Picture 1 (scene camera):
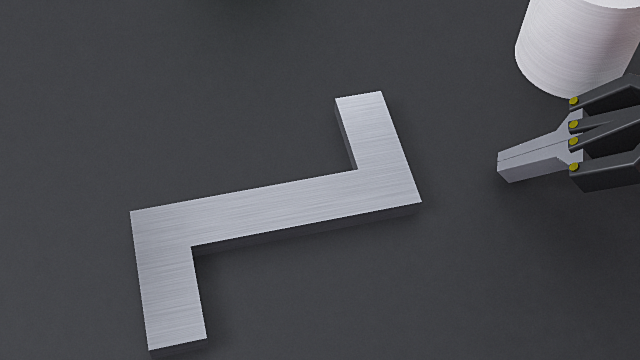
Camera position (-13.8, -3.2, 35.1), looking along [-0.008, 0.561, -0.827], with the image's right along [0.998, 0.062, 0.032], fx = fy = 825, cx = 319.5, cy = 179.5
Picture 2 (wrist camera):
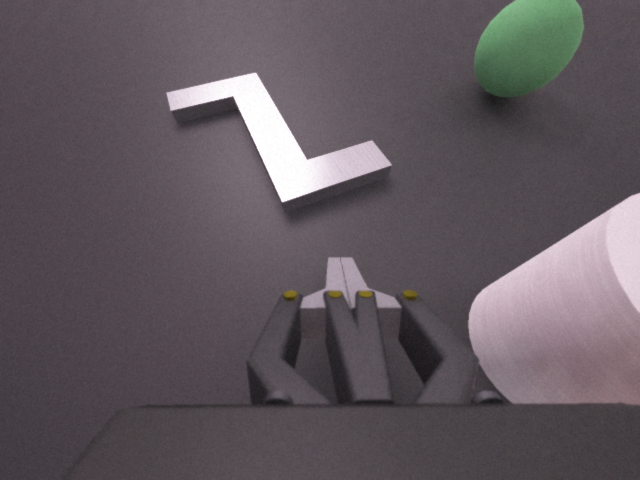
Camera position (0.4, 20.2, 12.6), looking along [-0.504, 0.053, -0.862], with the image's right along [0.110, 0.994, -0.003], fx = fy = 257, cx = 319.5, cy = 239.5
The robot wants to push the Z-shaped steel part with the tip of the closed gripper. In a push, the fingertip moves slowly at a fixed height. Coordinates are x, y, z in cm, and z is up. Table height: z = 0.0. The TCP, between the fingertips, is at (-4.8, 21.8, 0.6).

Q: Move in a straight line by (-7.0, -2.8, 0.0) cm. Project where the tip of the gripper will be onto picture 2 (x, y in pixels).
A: (280, 173)

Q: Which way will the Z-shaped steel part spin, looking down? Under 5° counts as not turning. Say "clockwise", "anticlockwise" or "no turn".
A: no turn

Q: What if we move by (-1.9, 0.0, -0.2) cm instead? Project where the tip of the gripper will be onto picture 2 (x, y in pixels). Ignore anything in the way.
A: (335, 239)
